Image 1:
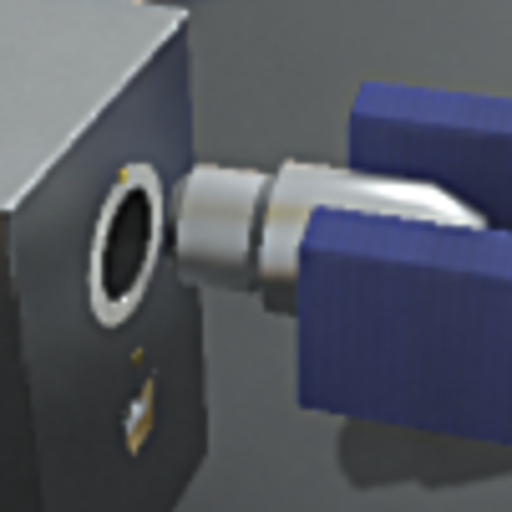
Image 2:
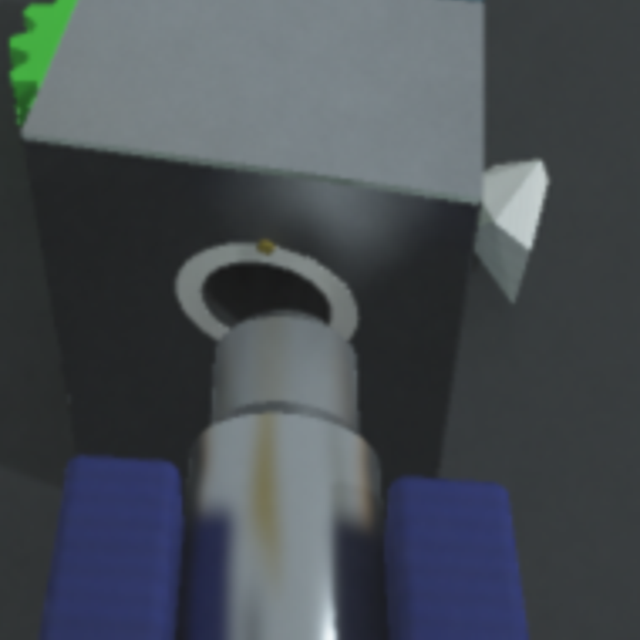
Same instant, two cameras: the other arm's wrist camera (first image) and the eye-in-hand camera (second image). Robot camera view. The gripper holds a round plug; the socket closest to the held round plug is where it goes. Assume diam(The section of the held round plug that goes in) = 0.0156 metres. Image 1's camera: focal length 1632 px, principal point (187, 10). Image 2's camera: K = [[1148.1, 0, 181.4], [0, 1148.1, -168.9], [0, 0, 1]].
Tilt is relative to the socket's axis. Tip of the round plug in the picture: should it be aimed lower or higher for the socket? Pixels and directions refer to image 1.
higher
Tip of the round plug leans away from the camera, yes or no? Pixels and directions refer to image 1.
No
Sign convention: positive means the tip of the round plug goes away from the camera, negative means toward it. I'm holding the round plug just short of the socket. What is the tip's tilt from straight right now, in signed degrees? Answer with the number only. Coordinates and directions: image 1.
-6
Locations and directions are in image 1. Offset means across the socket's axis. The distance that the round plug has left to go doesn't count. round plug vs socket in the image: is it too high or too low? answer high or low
high
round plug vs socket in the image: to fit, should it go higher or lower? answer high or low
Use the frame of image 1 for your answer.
low
